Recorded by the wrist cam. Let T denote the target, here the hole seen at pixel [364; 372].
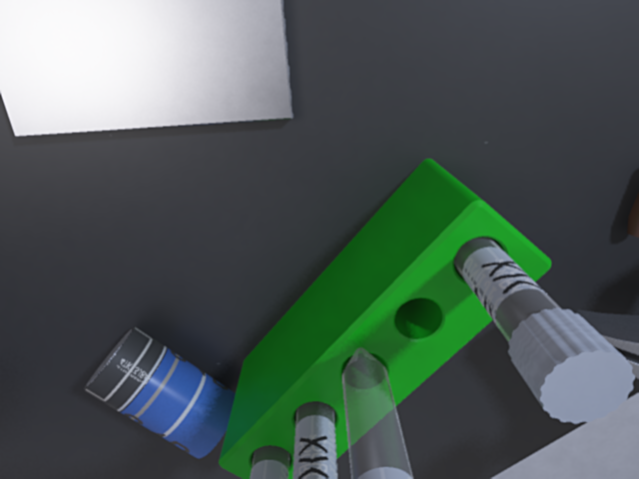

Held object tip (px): (360, 352)
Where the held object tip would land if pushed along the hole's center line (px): (359, 347)
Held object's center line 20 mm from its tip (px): (368, 396)
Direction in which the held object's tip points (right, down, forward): [-0.01, -0.37, 0.93]
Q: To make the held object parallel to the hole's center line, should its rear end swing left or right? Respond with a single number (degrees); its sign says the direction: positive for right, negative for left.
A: -1
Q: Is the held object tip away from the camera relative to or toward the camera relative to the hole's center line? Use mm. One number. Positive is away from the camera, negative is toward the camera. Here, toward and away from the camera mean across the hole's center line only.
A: -10.3
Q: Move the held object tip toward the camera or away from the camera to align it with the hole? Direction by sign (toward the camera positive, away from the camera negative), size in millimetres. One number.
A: -10.3
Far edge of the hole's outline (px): (367, 390)
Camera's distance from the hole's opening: 15.0 cm
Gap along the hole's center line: 2.3 mm
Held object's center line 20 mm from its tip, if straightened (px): (367, 397)
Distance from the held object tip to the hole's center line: 10.3 mm
